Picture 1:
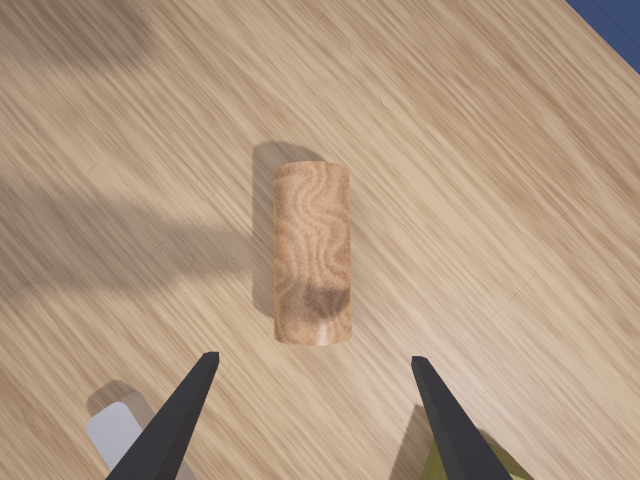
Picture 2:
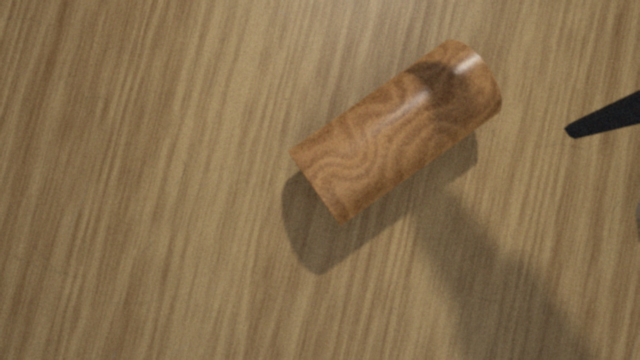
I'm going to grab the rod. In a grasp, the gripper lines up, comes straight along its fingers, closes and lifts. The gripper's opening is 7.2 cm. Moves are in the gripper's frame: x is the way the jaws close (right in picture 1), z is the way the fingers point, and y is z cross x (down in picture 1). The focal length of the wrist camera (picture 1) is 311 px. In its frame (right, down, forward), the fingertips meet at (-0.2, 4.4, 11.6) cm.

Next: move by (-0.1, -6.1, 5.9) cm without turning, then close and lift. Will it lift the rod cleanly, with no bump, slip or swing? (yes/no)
no
